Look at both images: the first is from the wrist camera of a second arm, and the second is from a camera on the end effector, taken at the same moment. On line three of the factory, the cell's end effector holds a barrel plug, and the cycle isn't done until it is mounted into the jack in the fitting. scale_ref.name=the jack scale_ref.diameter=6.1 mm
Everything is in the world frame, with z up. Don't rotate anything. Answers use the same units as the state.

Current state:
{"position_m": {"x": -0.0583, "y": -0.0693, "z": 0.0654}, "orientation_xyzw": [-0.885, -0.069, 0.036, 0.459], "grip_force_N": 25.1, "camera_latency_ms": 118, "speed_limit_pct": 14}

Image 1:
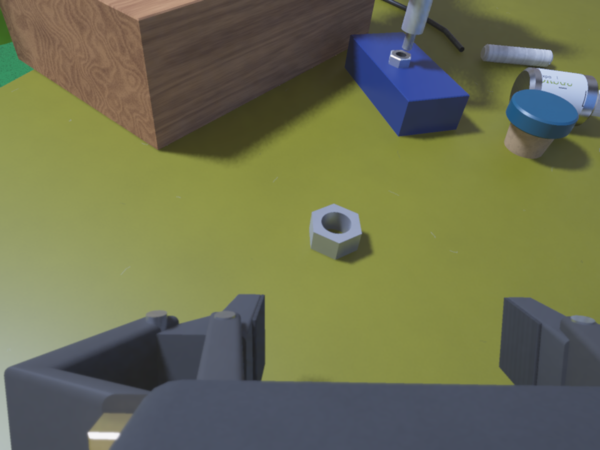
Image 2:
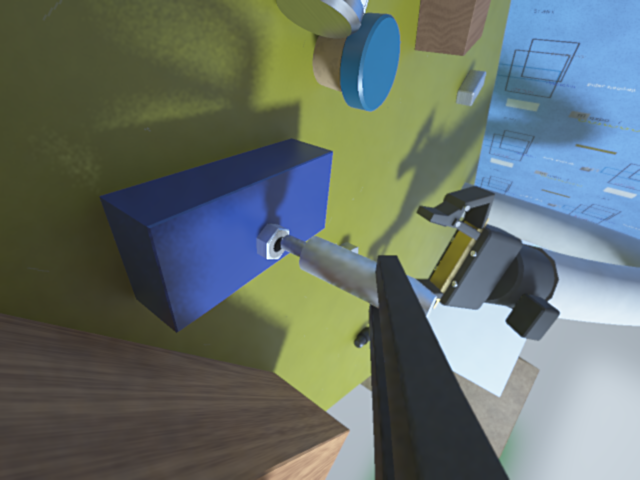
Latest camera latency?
118 ms
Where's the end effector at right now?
{"x": -0.0583, "y": -0.0693, "z": 0.0654}
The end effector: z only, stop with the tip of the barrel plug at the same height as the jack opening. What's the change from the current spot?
{"x": 0.0000, "y": 0.0000, "z": -0.0027}
